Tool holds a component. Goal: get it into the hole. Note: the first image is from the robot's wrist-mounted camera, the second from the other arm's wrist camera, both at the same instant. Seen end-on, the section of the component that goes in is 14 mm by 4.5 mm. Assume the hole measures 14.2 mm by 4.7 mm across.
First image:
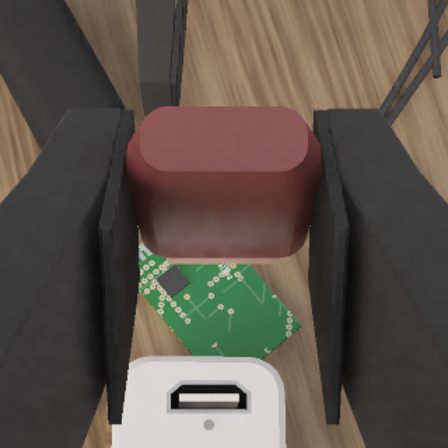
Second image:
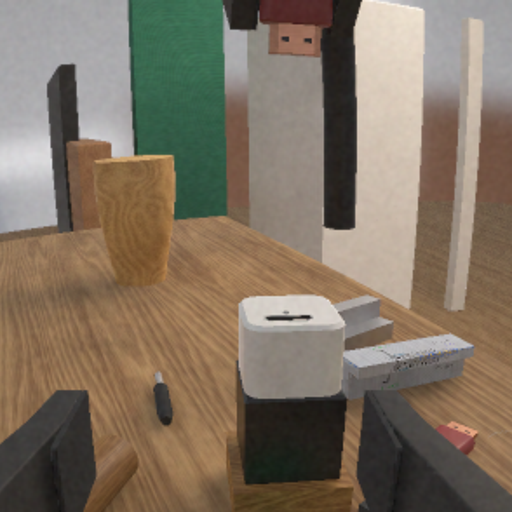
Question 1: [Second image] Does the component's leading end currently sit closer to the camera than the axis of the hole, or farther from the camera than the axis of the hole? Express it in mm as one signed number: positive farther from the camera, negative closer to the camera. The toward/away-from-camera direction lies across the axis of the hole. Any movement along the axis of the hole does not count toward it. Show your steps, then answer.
Leading end at [294, 55], hole at [288, 318]
Gap along the axis ≈ 79.8 mm
Pushed straight in, it lands at [292, 324]
Its miss has a component of 6.0 px closer to the camera
Scale that way ≈ 1.08 px/mm
Offset = 6.0 / 1.08 = 5.6 mm
Answer: -5.6

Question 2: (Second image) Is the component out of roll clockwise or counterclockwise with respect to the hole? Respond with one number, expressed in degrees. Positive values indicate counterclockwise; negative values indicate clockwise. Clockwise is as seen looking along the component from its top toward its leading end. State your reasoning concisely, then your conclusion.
Across its leading end, its midline runs from [269, 53] to [319, 57]
Matched to the hole, that would run from [269, 53] to [319, 57]
So it's rolled about 0°
Answer: 0

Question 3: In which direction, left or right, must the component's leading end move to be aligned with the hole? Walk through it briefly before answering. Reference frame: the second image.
Leading end at [294, 55], hole at [288, 318]
Gap along the axis ≈ 79.8 mm
Pushed straight in, it lands at [292, 324]
Its miss has a component of 3.8 px right
Scale that way ≈ 3.24 px/mm
Offset = 3.8 / 3.24 = 1.2 mm
Answer: left

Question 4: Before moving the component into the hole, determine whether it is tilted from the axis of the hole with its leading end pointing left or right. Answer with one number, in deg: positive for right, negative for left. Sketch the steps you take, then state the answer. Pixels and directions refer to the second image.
Leading end at [294, 55]
10 mm back along its center line: [295, 21]
If it were straight, that would be at [294, 21]
The difference has a component of 1.4 px right
At about 3.7 px/mm, that's 1.4 / 3.7 = 0.4 mm
Its top leans asin(0.4 / 10) = 2° that way, so its leading end points left
Answer: -2
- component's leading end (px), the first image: [223, 247]
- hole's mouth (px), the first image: [208, 396]
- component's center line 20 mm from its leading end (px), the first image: [223, 195]
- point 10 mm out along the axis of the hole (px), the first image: [210, 387]
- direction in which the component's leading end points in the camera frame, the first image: [0.00, 0.35, 0.94]
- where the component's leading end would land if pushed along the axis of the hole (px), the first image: [208, 366]

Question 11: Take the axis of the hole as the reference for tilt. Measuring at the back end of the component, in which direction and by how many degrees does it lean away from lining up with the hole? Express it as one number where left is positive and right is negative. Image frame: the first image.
+2°

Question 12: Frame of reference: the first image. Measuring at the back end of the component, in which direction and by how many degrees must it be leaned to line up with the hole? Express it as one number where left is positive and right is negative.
-2°

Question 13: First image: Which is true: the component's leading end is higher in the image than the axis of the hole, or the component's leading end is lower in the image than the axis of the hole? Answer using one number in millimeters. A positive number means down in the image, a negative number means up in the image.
-5.7
